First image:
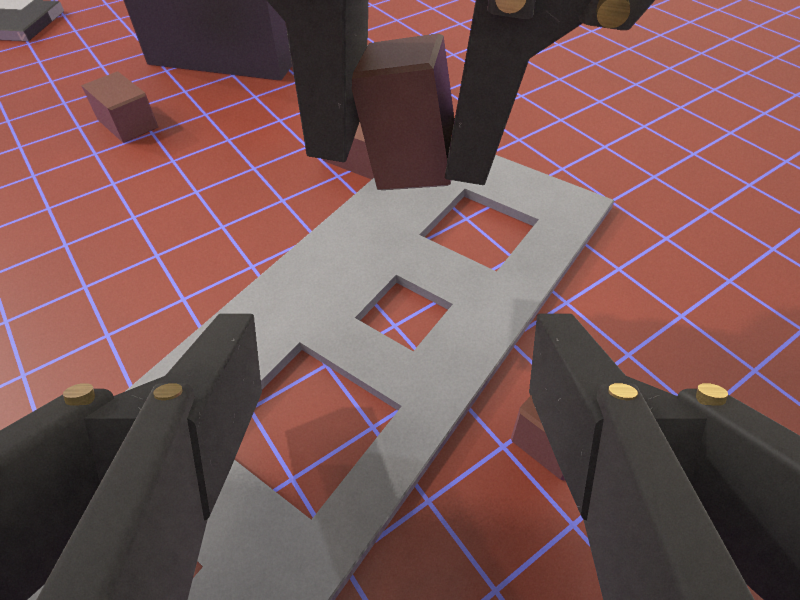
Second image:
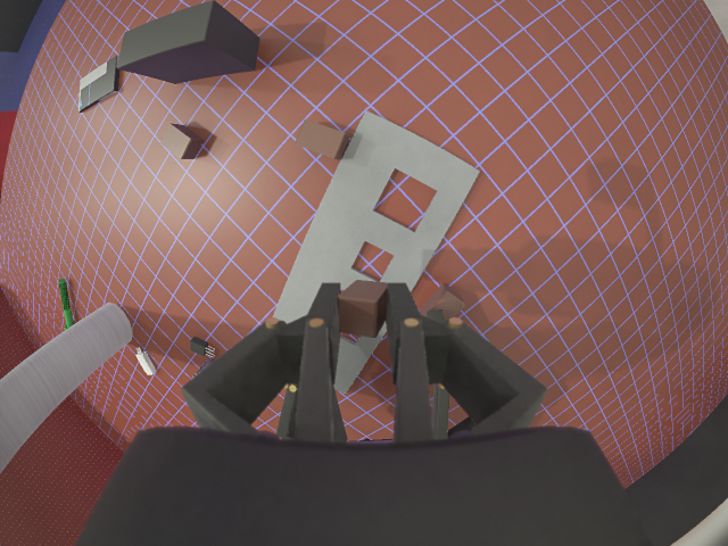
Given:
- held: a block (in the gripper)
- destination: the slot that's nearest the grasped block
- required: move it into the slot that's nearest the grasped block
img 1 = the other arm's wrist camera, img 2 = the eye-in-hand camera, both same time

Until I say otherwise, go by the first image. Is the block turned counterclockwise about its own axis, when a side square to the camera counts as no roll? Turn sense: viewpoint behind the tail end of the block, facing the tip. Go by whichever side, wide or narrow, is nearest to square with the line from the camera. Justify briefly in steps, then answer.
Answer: Across its tip, its midline runs from (388, 172) to (451, 167)
Square to the camera, that would run from (387, 176) to (451, 163)
So it's rolled about 14° clockwise
=> No
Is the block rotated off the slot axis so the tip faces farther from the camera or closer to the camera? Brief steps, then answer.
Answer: If it were straight, the block would be seen about 53° from end-on
It's seen about 60° from end-on
Its tail end leans 60 - 53 = 7° farther from the camera, so its tip points closer to the camera
=> Closer
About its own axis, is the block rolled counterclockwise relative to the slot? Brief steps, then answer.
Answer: Across its tip, its midline runs from (388, 172) to (451, 167)
Matched to the slot, that would run from (394, 164) to (446, 175)
So it's rolled about 26° counterclockwise
=> Yes
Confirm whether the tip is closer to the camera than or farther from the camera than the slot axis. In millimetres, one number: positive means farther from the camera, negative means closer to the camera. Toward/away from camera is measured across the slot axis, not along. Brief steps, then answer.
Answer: The first image: tip at (419, 170), slot at (404, 310)
The second image: tip at (373, 297), slot at (372, 262)
Let g be the gap along the axis, d the offset away from the first image's camera, and s the offset to the right in the first image
s ≈ 3.9 mm
In the first image it looks 32.1 mm out along the axis: 0.63 g + 0.78 d - 0.01 s = 32.1
In the second image it looks 16.2 mm out along the axis: 0.31 g - 0.89 d - 0.33 s = 16.2
Solving: g = 52.6 mm, d = -1.3 mm
=> -1.3
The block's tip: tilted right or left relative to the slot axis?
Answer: Right
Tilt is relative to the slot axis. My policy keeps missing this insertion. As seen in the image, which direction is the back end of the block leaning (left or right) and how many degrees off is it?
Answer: Left, 10 degrees
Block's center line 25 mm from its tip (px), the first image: (398, 61)
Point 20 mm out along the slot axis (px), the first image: (403, 265)
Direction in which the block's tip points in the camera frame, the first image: [0.19, 0.72, 0.67]
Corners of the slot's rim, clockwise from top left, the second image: (364, 240), (394, 255), (379, 283), (350, 268)
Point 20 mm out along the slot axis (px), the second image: (370, 272)
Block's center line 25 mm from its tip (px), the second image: (357, 316)
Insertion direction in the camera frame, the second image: [0.10, -0.33, 0.94]
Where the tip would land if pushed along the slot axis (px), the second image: (378, 263)
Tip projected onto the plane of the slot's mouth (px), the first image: (417, 314)
